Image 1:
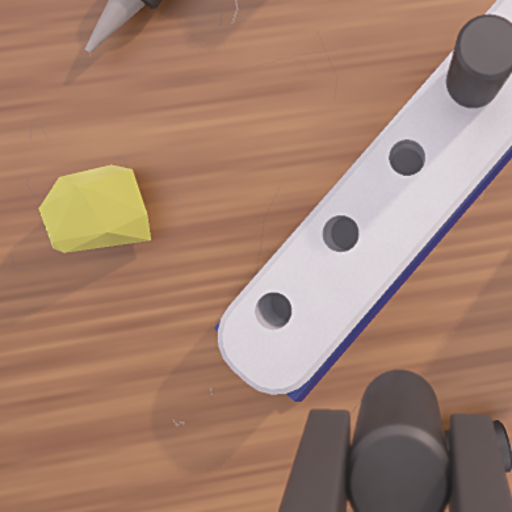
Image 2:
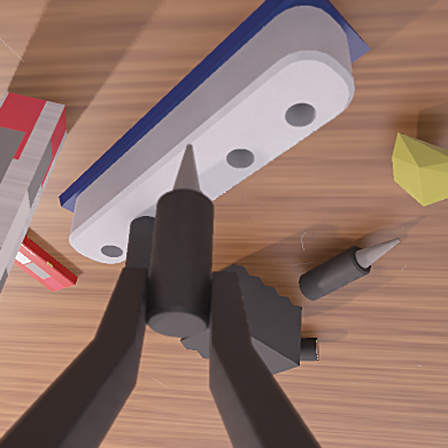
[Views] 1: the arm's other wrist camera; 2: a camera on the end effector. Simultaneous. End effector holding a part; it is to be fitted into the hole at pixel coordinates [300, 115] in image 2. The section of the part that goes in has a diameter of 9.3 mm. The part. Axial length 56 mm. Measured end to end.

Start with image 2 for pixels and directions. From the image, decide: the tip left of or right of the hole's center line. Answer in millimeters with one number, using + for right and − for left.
-33.7
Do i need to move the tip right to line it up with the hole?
Yes
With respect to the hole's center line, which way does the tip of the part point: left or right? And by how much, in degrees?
Right, 0.2 degrees
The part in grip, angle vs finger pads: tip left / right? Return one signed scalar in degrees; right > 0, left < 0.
0.3
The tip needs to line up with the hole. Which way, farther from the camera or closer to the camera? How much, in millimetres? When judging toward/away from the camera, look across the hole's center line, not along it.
Farther, 15.0 mm
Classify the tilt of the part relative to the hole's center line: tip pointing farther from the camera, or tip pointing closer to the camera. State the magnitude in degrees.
Farther, 0.5 degrees
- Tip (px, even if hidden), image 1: (399,380)
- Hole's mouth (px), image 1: (273,310)
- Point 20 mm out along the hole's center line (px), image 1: (256,321)
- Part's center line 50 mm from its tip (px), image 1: (398,465)
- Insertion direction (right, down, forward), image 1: [0.02, 0.08, 1.00]
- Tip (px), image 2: (189,146)
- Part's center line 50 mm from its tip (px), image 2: (178,301)
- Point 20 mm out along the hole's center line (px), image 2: (304,161)
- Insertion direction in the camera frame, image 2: [0.02, -0.87, 0.49]
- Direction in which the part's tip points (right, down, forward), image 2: [0.03, -0.86, 0.50]
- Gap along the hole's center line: 27.1 mm
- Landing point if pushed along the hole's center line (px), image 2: (193,81)
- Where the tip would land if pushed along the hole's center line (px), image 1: (400,356)
